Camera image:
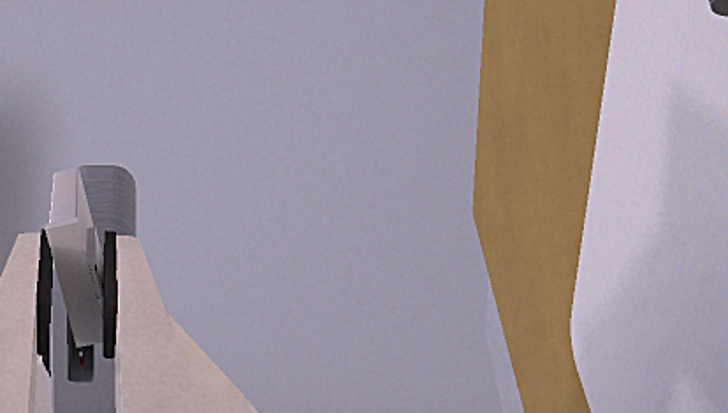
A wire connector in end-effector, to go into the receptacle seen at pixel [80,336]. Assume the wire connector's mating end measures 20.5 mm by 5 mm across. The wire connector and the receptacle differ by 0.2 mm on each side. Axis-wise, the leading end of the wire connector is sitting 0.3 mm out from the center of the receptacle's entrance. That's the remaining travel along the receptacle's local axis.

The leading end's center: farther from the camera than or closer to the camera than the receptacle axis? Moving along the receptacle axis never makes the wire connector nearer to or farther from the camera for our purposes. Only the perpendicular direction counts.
Closer
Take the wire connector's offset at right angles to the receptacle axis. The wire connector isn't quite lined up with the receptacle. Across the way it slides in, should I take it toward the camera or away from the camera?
away
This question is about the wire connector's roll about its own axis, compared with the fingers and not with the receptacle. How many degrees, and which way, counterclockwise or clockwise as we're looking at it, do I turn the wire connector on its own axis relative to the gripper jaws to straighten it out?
15 degrees clockwise
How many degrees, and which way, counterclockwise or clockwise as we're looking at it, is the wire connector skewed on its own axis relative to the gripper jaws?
15 degrees counterclockwise
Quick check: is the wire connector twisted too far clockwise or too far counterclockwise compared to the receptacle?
counterclockwise
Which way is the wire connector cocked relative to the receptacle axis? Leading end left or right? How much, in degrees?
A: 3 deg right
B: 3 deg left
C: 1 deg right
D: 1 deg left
B
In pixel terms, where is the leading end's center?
[78, 217]
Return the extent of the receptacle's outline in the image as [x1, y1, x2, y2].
[66, 289, 94, 382]
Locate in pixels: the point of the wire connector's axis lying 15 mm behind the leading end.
[77, 251]
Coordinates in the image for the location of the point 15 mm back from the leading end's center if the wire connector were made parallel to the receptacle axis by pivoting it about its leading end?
[73, 252]
